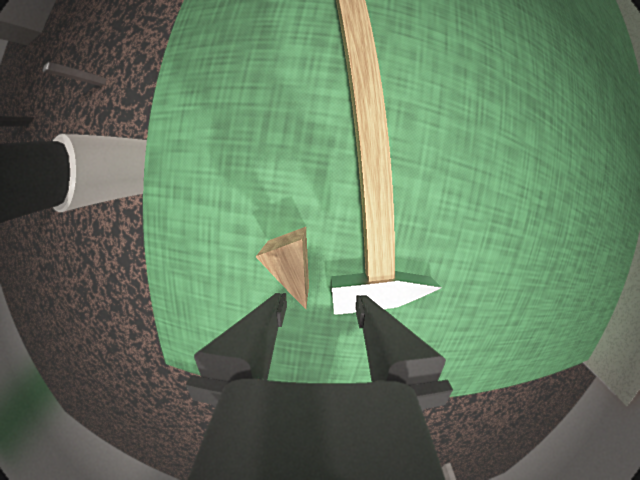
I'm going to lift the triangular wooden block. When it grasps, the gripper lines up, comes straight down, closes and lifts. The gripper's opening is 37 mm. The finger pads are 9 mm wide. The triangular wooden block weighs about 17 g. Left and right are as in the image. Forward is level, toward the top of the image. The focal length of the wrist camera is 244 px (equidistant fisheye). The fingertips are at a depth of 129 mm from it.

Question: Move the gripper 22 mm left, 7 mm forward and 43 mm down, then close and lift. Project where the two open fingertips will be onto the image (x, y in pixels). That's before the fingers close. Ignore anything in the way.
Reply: (264, 260) and (316, 262)

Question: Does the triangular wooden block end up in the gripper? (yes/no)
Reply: yes

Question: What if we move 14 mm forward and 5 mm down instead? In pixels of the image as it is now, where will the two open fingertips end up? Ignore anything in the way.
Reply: (286, 272) and (355, 273)

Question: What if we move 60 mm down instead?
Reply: (297, 261) and (345, 262)

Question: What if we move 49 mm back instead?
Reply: (291, 364) and (349, 365)

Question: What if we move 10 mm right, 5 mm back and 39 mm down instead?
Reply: (309, 278) and (362, 279)

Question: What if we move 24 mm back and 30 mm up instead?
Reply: (282, 371) and (358, 372)

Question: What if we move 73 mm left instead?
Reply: (172, 292) and (225, 297)

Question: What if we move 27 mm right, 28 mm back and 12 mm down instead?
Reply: (333, 328) and (390, 326)

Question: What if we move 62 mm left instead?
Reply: (186, 293) and (242, 298)
